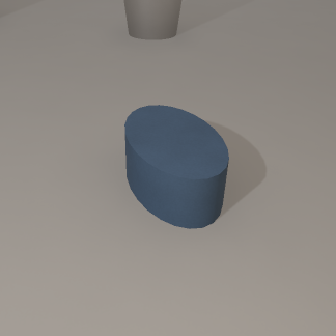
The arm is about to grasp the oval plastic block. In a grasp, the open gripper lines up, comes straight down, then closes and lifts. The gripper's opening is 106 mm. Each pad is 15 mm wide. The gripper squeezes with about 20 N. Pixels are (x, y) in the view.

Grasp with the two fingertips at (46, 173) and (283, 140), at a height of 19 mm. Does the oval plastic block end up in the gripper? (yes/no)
yes
